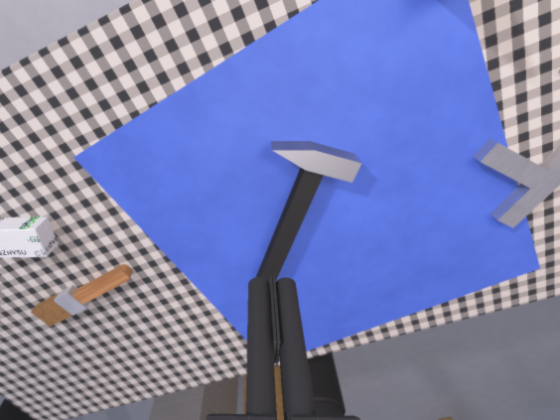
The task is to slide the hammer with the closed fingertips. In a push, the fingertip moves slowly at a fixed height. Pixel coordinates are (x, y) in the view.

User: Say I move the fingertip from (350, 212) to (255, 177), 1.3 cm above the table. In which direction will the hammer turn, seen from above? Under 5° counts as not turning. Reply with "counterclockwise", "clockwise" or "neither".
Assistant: clockwise
